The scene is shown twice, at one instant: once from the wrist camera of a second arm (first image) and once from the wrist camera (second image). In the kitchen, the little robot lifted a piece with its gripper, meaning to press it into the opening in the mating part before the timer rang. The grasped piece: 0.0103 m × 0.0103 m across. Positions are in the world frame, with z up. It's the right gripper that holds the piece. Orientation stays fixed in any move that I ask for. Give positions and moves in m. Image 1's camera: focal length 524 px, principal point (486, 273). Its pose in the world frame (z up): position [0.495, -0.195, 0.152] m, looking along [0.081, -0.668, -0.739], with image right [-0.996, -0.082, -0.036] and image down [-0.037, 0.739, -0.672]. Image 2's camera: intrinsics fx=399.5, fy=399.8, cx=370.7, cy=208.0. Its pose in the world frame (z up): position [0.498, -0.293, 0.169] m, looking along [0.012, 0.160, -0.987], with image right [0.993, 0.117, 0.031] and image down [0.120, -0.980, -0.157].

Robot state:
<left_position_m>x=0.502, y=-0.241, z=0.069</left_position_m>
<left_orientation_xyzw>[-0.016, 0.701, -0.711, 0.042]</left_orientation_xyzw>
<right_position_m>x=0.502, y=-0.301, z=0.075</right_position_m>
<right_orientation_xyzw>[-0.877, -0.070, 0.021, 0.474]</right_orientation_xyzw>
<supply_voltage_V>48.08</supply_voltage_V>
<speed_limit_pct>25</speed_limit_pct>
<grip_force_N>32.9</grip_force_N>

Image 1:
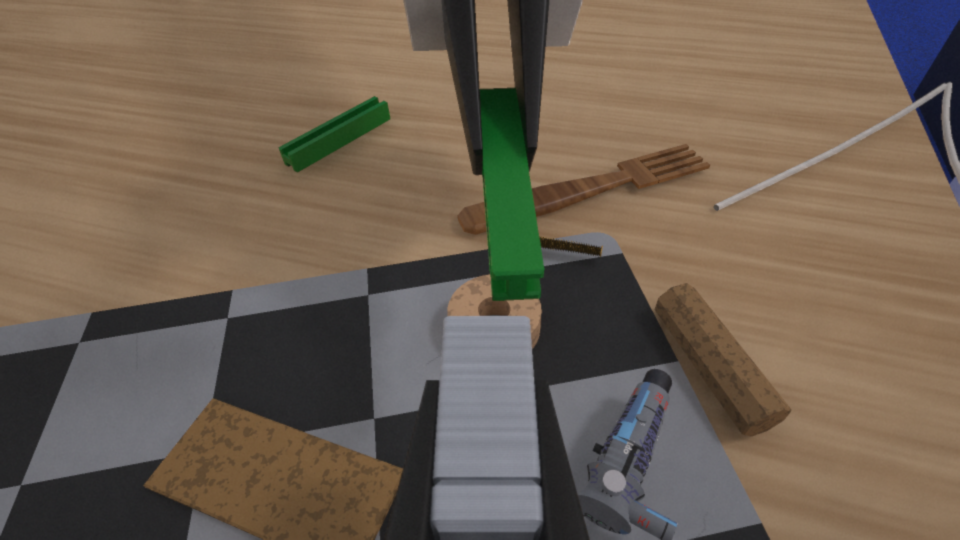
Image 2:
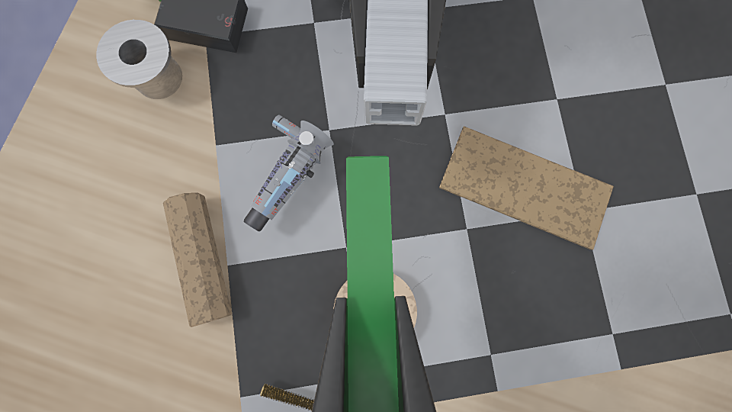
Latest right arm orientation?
[-0.877, -0.070, 0.021, 0.474]
